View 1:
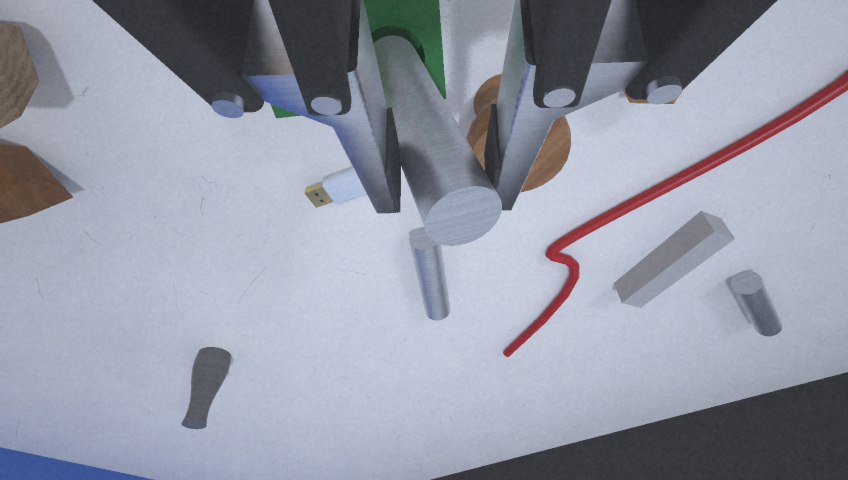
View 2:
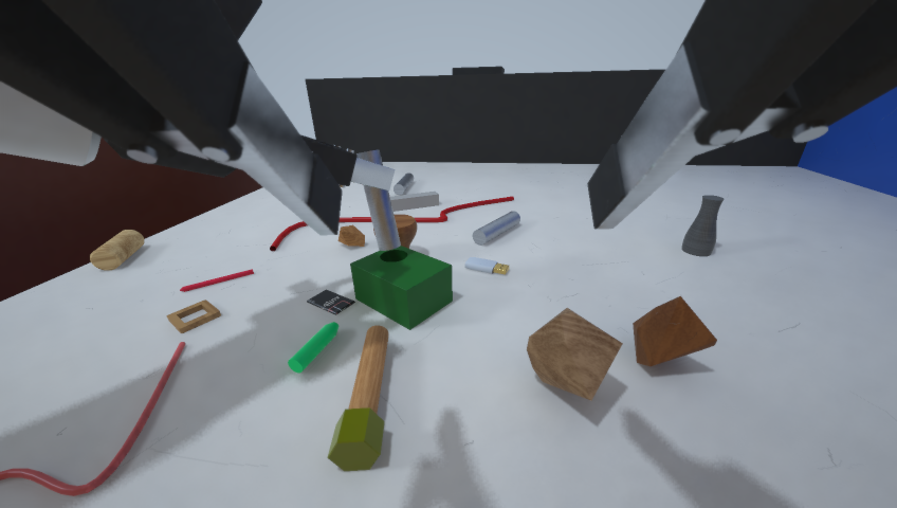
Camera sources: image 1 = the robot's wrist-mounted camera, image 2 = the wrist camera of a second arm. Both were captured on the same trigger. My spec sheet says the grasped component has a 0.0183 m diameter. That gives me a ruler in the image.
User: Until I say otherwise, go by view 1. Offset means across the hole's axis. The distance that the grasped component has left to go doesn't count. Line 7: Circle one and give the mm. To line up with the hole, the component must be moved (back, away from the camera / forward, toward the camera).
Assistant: Back, away from the camera, 3 mm

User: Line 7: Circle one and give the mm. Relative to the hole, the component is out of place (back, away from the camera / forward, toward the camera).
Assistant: Forward, toward the camera, 3 mm

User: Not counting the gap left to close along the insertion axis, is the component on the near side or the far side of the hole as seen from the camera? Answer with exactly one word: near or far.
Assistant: near

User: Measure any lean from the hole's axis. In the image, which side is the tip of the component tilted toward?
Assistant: Left

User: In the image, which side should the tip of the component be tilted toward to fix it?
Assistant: Right

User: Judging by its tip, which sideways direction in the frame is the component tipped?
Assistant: Left
